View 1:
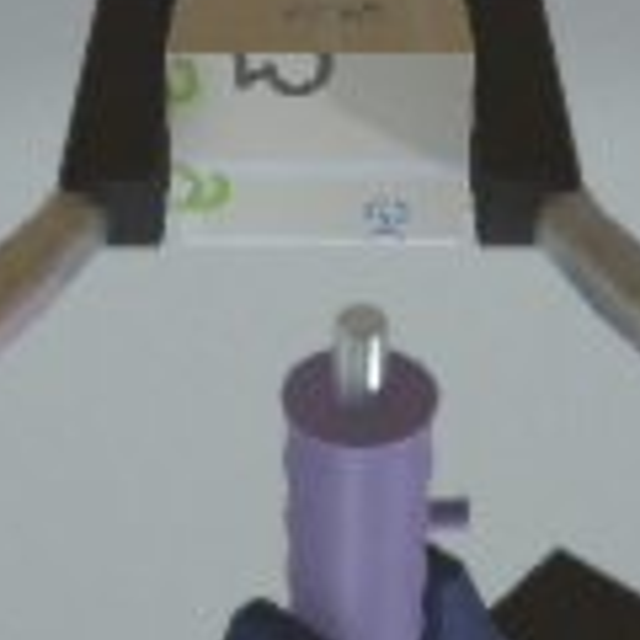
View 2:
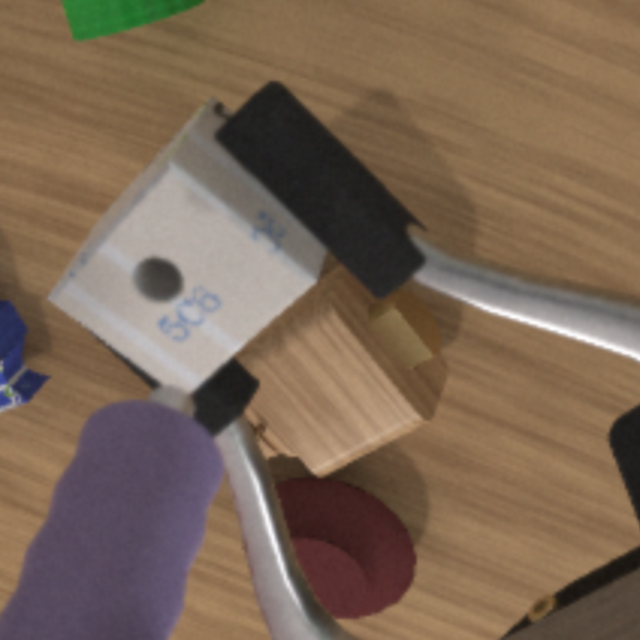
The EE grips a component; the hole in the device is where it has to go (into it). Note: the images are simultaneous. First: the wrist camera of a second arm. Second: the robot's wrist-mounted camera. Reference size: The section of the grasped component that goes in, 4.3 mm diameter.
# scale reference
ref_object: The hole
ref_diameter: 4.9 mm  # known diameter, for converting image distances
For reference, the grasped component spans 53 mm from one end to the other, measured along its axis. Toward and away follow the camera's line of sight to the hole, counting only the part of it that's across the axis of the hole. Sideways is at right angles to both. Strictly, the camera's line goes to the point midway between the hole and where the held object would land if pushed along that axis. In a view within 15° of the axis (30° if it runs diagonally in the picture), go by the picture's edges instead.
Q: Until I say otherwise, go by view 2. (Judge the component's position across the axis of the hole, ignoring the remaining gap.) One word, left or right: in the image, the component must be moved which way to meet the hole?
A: left
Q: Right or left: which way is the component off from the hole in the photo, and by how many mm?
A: Right, 6.0 mm
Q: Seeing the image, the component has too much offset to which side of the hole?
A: The right
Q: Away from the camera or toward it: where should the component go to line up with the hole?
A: Toward it
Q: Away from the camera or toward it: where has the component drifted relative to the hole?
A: Away from it
